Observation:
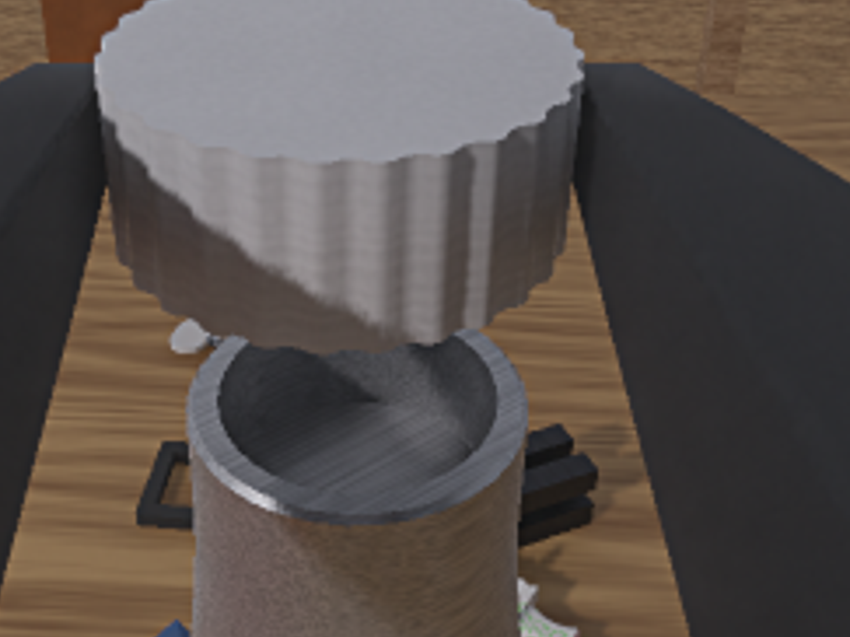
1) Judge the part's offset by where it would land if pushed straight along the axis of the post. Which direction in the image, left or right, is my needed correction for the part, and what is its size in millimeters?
Right, 1.6 mm

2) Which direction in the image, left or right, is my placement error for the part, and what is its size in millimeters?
Left, 1.6 mm

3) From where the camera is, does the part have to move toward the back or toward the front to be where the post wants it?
back
